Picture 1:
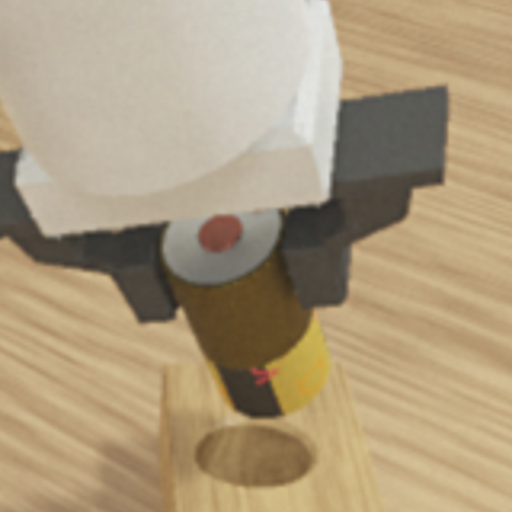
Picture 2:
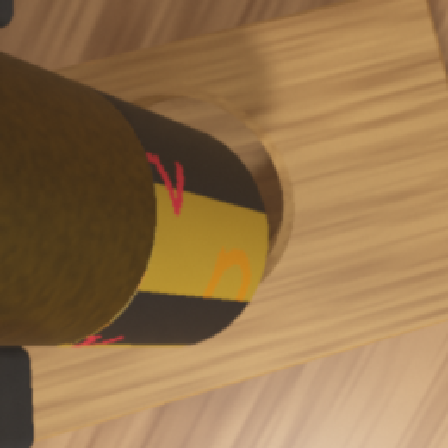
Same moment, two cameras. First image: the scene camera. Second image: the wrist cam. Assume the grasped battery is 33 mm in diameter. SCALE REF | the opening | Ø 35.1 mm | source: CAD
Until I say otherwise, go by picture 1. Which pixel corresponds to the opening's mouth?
(253, 450)

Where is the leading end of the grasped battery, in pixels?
(273, 371)

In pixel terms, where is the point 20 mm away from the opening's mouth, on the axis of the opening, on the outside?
(259, 392)

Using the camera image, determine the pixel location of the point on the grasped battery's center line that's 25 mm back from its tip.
(253, 319)

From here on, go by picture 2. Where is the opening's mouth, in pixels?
(179, 200)

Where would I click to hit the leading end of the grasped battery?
(170, 237)

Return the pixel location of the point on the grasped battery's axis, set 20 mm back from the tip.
(72, 218)

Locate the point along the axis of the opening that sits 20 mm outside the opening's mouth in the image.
(162, 212)

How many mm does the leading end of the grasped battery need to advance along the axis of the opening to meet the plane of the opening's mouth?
27 mm

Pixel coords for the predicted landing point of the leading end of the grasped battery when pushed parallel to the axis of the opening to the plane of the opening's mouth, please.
(191, 218)

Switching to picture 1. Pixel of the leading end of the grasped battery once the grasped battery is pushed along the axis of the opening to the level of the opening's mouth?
(264, 448)

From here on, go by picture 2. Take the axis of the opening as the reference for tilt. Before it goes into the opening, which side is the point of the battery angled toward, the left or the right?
It's angled toward the right.

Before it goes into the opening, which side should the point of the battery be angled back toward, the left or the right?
It should be angled back toward the left.

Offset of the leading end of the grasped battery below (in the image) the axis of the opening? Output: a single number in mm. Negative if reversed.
+3

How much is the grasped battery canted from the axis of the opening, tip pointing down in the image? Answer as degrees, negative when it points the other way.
+14

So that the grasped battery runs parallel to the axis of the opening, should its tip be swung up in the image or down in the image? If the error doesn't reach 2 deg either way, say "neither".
up

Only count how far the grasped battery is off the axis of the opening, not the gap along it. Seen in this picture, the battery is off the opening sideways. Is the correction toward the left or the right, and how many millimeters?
Toward the left, 2 mm
